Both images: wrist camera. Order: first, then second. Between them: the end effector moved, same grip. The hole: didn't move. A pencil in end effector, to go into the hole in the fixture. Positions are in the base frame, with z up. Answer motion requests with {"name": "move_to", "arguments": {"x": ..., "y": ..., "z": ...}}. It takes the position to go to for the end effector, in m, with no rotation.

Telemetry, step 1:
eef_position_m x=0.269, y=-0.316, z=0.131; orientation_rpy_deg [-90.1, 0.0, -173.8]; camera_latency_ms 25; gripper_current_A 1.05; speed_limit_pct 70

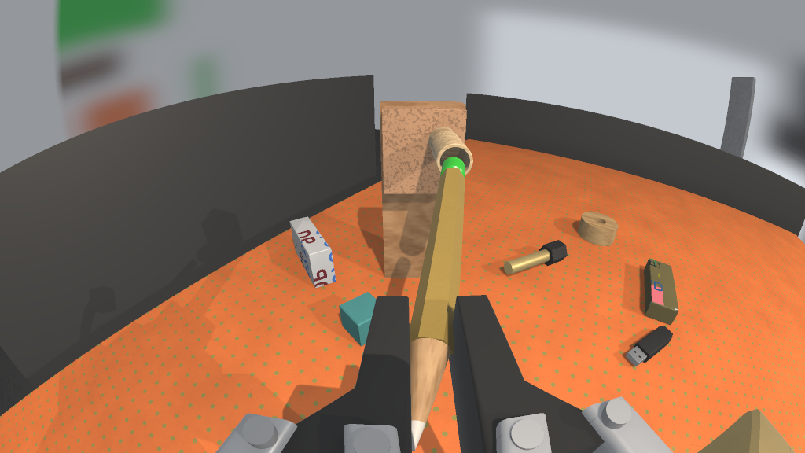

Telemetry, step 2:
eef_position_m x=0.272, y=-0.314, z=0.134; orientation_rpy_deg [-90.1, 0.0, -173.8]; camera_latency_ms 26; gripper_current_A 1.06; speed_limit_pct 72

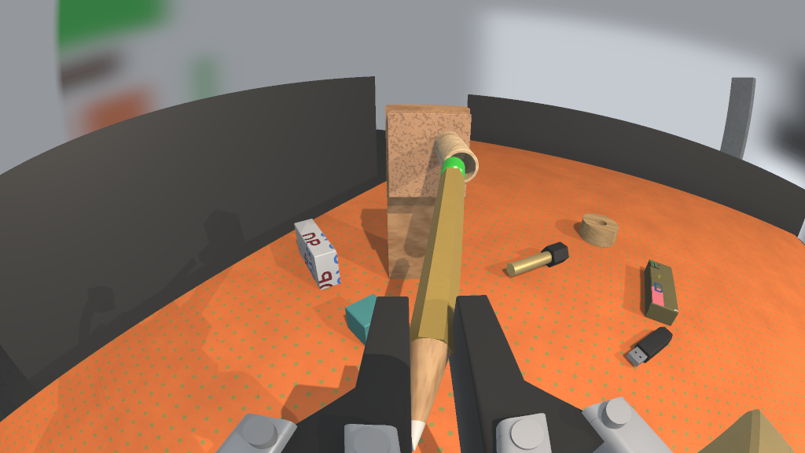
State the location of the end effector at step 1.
x=0.269, y=-0.316, z=0.131
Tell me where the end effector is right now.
x=0.272, y=-0.314, z=0.134
